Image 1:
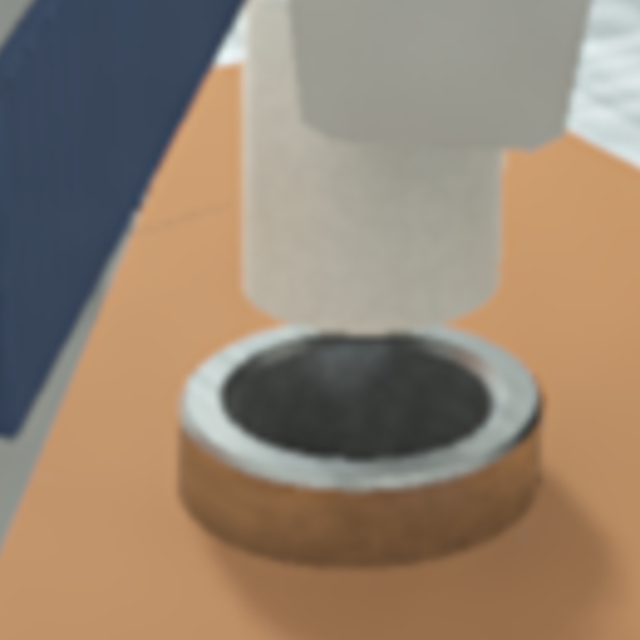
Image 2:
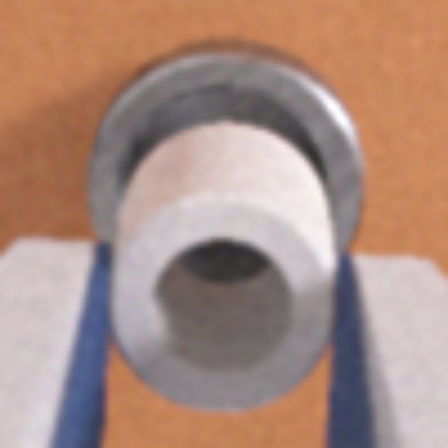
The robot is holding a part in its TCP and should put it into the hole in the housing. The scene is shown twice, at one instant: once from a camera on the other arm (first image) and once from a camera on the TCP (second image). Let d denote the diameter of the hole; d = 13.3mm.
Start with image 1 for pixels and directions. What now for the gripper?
It's lined up and straight, so guide it straight in.
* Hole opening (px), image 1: [363, 392]
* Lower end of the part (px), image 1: [372, 278]
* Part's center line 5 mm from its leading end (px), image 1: [374, 185]
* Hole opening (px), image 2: [226, 191]
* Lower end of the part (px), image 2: [224, 223]
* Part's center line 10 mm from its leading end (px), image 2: [223, 271]
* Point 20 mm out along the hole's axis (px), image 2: [221, 292]
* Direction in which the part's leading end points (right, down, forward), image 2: [-0.01, -0.28, 0.96]
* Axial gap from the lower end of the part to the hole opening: 6.3 mm
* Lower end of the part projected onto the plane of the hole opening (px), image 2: [226, 194]
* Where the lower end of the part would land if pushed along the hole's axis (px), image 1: [367, 392]

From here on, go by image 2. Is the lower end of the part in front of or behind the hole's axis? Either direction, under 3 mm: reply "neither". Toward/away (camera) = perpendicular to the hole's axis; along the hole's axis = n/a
neither

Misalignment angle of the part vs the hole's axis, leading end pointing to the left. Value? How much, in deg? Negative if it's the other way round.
0.2

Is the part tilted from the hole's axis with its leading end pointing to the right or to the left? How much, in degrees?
0.2 deg left
